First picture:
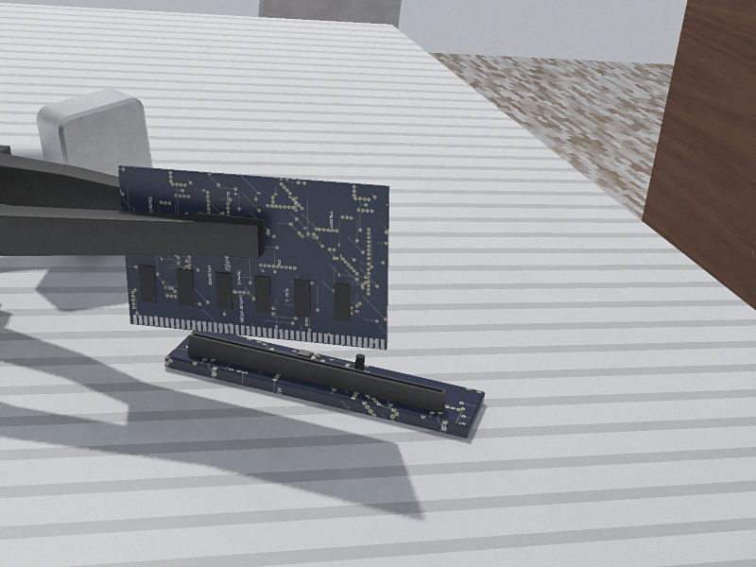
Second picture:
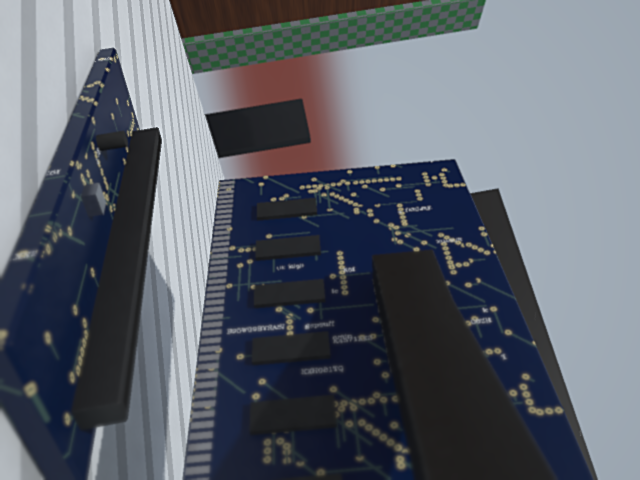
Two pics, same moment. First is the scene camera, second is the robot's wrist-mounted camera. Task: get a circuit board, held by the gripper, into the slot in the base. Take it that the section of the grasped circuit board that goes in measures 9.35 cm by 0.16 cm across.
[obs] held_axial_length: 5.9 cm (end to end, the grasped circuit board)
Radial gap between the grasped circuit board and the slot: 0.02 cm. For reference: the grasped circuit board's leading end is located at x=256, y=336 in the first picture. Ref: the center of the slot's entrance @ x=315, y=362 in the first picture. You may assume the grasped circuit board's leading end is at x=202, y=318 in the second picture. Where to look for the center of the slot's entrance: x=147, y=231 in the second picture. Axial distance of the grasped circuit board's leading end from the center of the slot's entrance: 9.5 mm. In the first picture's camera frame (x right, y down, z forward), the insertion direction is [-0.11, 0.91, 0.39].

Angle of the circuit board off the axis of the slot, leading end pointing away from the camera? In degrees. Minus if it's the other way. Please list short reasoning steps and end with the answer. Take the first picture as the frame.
If it were straight, the circuit board would be seen about 64° from end-on
It's seen about 64° from end-on
Its back end leans 64 - 64 = 0°
Answer: 0

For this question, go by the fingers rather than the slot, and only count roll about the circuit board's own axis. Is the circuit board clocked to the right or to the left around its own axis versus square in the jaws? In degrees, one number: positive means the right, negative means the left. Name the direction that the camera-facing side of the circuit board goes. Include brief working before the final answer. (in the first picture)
Across its leading end, its midline runs from x=137, y=324 to x=380, y=348
Square in the fingers, that would run from x=140, y=320 to x=378, y=352
So it's rolled about 4° to the right
Answer: 4

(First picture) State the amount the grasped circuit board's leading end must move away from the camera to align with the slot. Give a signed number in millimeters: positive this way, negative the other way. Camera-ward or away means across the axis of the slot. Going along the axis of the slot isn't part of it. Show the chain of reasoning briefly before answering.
The first picture: leading end at x=256, y=336, slot at x=315, y=362
The second picture: leading end at x=202, y=318, slot at x=147, y=231
Let g be the gap along the axis, d the offset away from the first picture's camera, and s the offset to the right in the first picture
s ≈ -21.6 mm
In the first picture it looks 7.0 mm out along the axis: 0.89 g + 0.45 d + 0.01 s = 7.0
In the second picture it looks 18.1 mm across the axis (down is positive): -0.66 d - 0.75 s = 18.1
Solving: g = 9.6 mm, d = -2.9 mm
Answer: 2.9

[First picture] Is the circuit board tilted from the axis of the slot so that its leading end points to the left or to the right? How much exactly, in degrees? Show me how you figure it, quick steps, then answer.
Leading end at x=256, y=336
50 mm back along its center line: x=252, y=201
If it were straight, that would be at x=267, y=202
The difference has a component of 15.6 px to the left
At about 3.0 px/mm, that's 15.6 / 3.0 = 5.2 mm
Its back end leans asin(5.2 / 50) = 6° that way, so its leading end points to the right
Answer: Right, 6 deg

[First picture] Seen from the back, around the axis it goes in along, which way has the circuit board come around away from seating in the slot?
Counterclockwise

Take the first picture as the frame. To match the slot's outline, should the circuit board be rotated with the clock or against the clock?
with

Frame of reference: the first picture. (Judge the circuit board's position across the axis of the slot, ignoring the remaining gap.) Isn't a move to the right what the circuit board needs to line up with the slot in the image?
Yes

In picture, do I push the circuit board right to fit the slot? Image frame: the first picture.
Yes
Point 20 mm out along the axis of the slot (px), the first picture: x=320, y=311
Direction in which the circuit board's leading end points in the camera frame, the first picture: [-0.01, 0.92, 0.40]
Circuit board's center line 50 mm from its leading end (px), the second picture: x=463, y=294
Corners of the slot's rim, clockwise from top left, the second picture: x=159, y=135, x=160, y=142, x=128, y=399, x=124, y=391
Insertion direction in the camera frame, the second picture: [-0.98, 0.18, -0.06]
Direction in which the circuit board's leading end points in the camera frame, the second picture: [-1.00, 0.09, 0.00]
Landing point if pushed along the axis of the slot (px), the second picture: x=153, y=327
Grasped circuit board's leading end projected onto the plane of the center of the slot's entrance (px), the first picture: x=254, y=360

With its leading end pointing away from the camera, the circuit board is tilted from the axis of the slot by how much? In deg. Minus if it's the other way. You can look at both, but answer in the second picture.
3

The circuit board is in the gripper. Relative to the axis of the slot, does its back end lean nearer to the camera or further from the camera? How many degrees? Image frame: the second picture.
Nearer, 3 deg
